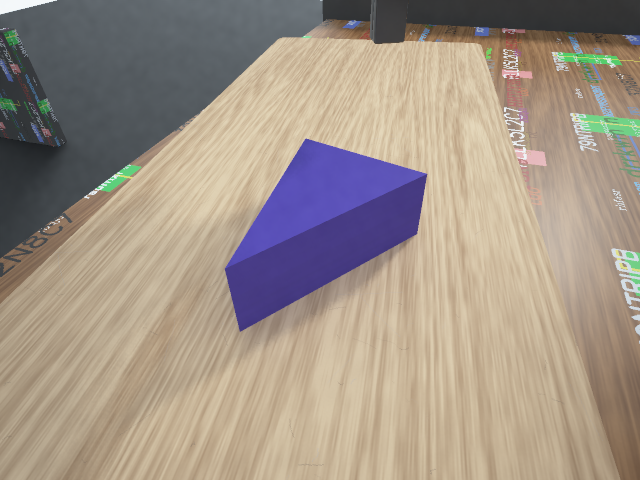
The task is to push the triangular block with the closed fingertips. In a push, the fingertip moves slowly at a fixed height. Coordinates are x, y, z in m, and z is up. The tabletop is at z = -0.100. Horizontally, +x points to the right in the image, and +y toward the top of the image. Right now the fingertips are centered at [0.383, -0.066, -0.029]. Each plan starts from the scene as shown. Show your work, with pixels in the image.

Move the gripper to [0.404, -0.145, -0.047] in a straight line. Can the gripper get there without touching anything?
Path of the gripper's tip: [386, 40] to [449, 126]
Height above the table: 0.071 m to 0.053 m
Nothing is in the way.
Answer: Yes.

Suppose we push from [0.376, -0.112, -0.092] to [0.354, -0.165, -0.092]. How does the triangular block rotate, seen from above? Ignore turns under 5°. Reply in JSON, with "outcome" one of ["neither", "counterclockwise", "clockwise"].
Center of mass: [326, 216]
Path: [374, 175] to [341, 232]
Looking along the push, its line passes 0.007 m left of the center of mass.
Pushing on the left turns it clockwise.
Answer: {"outcome": "clockwise"}

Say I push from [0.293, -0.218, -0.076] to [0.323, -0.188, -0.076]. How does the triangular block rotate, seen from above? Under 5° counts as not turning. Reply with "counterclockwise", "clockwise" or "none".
Center of mass: [326, 216]
Path: [185, 291] to [271, 239]
The line of the push goes through the center of mass.
The fingertip meets that side 59° from head-on, so it slides along it, and the force ends up right of the center of mass.
That turns it counterclockwise.
Answer: counterclockwise

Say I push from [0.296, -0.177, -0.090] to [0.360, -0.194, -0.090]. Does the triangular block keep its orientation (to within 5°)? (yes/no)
Center of mass: [326, 216]
Path: [219, 247] to [359, 269]
Looking along the push, its line passes 0.024 m right of the center of mass.
Pushing on the right turns it counterclockwise.
Answer: no

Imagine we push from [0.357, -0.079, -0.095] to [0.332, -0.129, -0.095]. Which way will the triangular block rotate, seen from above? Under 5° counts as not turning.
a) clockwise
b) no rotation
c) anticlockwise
Center of mass: [326, 216]
Path: [340, 154] to [300, 197]
Looking along the push, its line passes 0.030 m right of the center of mass.
Pushing on the right turns it counterclockwise.
Answer: c

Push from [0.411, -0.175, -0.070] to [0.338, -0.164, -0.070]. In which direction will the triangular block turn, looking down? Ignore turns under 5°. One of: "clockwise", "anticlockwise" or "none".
Center of mass: [326, 216]
Path: [472, 206] to [308, 195]
The line of the push goes through the center of mass.
The fingertip meets that side 45° from head-on, so it slides along it, and the force ends up right of the center of mass.
That turns it counterclockwise.
Answer: anticlockwise

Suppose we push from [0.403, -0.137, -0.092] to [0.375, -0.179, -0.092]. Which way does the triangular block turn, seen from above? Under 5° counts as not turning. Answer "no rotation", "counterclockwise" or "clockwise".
Center of mass: [326, 216]
Path: [429, 198] to [386, 249]
Looking along the push, its line passes 0.031 m left of the center of mass.
Pushing on the left turns it clockwise.
Answer: clockwise

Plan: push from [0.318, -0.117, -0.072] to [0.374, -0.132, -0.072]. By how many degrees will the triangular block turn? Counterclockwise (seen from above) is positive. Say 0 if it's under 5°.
Center of mass: [326, 216]
Path: [273, 151] to [378, 163]
Looking along the push, its line passes 0.039 m left of the center of mass.
Pushing on the left turns it clockwise.
Answer: -46
